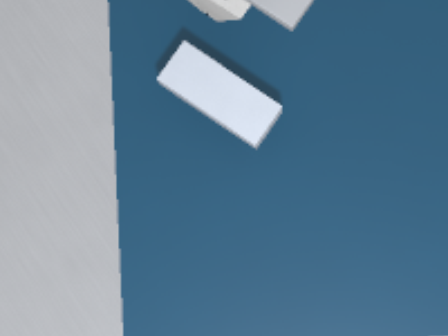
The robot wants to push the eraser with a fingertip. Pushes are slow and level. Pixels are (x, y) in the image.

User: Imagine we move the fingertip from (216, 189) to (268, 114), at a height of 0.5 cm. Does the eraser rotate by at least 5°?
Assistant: Yes
